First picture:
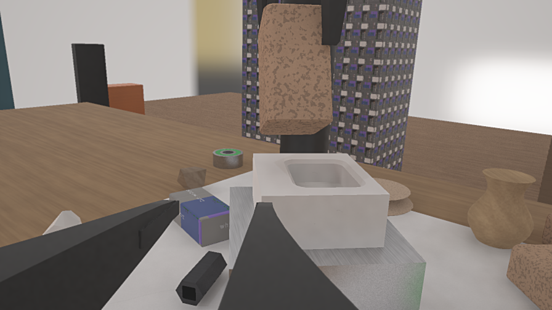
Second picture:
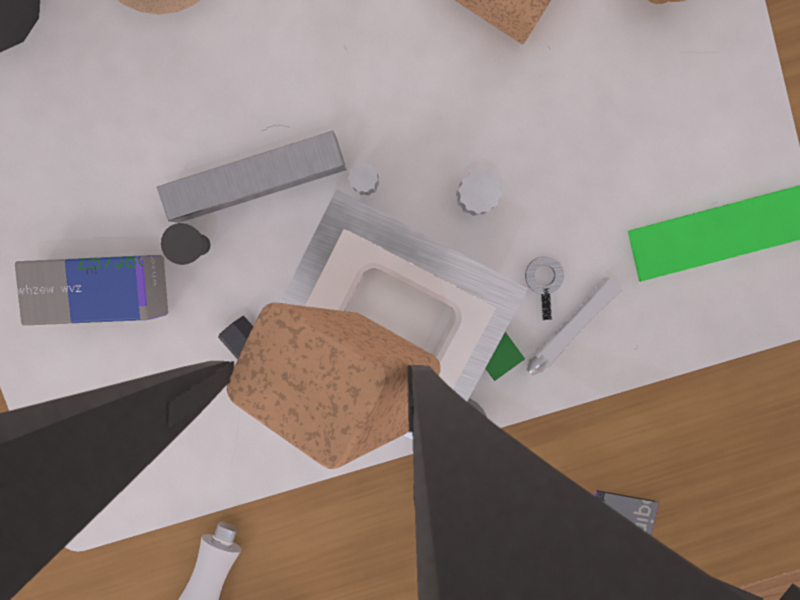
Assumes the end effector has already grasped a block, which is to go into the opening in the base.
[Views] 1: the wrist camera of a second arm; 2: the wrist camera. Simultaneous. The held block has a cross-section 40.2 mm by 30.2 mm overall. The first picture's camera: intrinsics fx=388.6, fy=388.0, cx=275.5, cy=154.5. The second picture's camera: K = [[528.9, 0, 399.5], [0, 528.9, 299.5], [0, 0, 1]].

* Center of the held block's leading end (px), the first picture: [293, 128]
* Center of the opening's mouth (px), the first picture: [321, 171]
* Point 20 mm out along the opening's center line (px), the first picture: [324, 133]
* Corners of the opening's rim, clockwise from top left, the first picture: [286, 160], [340, 160], [364, 185], [298, 186]
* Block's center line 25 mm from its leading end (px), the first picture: [292, 78]
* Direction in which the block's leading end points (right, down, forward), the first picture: [0.02, 1.00, -0.09]
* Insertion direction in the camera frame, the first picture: [-0.03, 0.96, 0.27]
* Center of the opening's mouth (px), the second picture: [396, 322]
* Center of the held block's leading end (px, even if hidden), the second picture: [377, 372]
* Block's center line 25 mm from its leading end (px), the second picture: [347, 376]
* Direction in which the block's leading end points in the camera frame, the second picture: [0.33, 0.07, 0.94]
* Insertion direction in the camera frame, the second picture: [0.01, -0.09, 1.00]
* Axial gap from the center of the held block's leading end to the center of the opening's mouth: 22 mm
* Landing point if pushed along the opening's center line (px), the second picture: [380, 359]
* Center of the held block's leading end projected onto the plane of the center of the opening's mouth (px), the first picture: [291, 172]
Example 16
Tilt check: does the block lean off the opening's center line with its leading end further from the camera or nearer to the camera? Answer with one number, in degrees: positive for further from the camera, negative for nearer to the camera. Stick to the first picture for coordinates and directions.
-20.8
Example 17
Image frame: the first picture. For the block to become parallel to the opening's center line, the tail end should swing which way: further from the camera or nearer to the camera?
Nearer
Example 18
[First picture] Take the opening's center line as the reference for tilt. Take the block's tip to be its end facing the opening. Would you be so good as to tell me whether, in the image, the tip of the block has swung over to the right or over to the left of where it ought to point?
It has swung 4.8° over to the right.
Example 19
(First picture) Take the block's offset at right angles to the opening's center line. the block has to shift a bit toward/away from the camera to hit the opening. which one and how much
away, 4 mm
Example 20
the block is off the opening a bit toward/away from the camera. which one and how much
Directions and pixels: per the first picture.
toward, 4 mm
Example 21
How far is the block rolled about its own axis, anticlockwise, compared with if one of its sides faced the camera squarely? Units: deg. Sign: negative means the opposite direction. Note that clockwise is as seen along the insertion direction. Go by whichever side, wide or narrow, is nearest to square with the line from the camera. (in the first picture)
10.1
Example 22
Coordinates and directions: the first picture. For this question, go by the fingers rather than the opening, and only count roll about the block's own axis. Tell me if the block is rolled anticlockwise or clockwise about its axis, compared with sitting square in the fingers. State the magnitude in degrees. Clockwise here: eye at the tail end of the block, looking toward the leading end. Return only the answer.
Clockwise, 26.8°
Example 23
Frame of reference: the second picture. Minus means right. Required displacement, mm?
-6 mm
